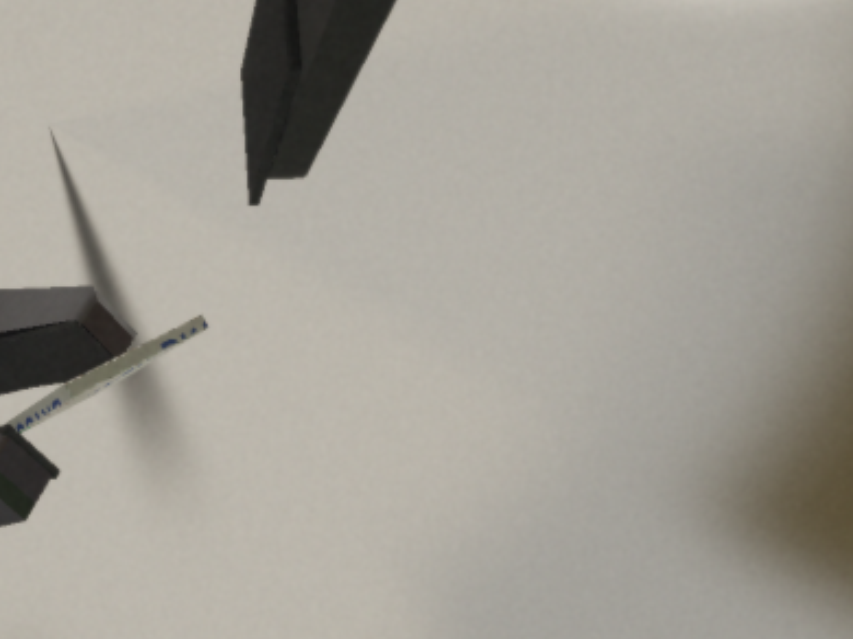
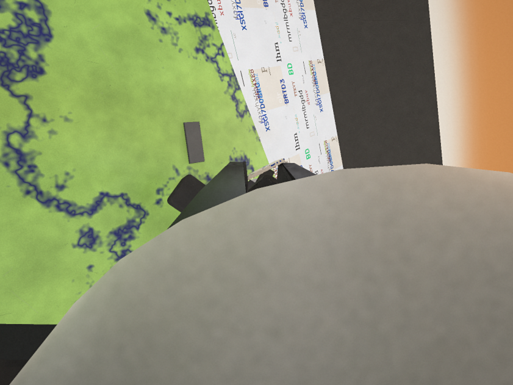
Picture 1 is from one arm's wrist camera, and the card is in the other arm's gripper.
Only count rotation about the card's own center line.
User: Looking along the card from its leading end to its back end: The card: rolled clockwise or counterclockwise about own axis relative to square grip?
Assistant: Clockwise
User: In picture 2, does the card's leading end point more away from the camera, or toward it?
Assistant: Away
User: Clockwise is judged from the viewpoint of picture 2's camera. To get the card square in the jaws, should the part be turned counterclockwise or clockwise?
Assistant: Clockwise
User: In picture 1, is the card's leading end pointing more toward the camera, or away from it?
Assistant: Toward
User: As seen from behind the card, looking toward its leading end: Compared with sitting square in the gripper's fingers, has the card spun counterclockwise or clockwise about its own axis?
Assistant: Counterclockwise
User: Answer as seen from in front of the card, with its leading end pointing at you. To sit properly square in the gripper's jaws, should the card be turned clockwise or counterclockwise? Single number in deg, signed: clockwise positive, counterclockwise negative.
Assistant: -28
